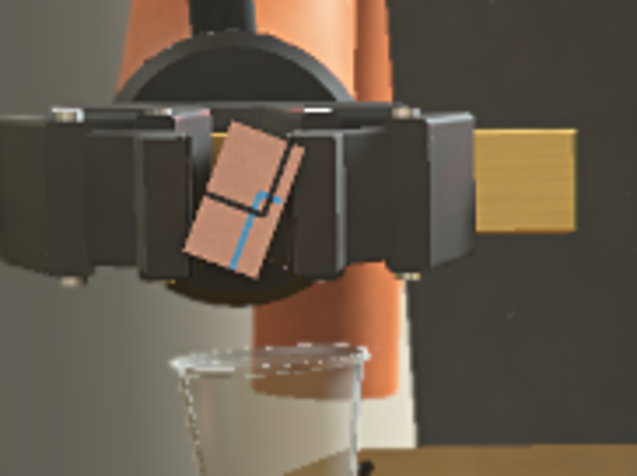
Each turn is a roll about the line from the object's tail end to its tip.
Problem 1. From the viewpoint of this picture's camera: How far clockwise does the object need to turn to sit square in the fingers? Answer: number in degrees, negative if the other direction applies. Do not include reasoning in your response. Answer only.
-22
